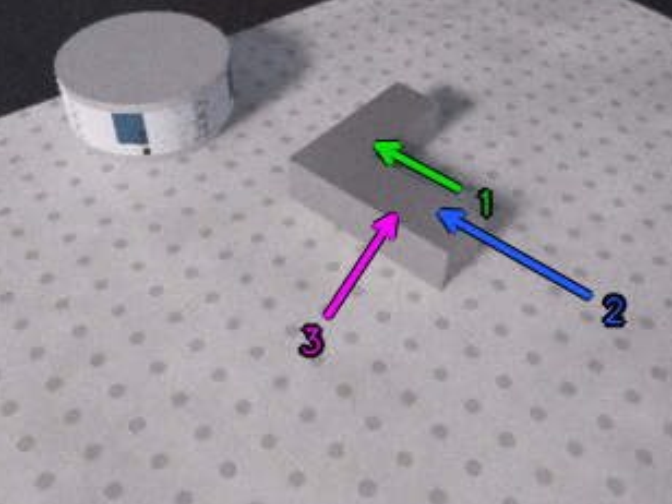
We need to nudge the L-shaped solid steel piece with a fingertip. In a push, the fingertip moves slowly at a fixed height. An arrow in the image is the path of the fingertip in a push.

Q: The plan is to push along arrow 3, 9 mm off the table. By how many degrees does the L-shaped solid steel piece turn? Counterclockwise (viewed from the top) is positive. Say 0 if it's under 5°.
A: 15
